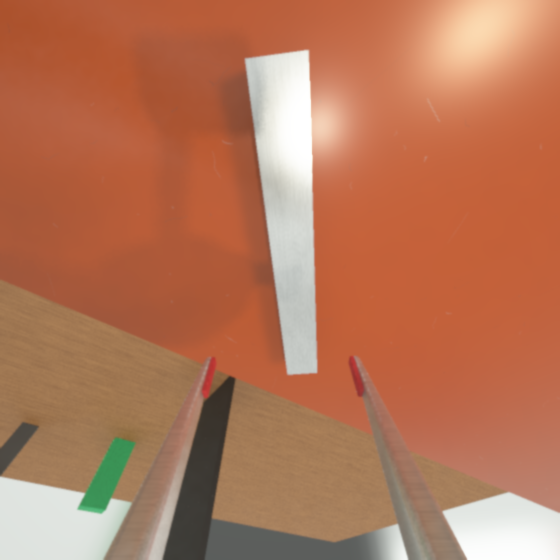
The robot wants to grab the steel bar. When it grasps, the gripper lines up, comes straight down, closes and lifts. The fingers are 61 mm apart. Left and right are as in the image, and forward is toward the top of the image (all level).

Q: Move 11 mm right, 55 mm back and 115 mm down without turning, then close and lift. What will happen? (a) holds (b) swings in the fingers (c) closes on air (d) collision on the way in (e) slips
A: b

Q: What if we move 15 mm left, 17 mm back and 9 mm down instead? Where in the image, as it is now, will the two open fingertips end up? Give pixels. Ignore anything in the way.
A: (196, 367) and (311, 366)

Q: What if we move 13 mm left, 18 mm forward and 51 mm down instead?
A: (209, 270) and (311, 269)

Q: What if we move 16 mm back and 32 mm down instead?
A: (231, 334) and (332, 333)

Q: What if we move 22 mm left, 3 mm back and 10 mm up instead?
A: (161, 381) and (302, 380)

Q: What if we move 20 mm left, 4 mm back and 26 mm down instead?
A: (192, 325) and (301, 324)

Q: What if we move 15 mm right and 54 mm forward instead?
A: (237, 256) and (418, 254)

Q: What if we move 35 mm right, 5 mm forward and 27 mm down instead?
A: (289, 311) and (402, 310)
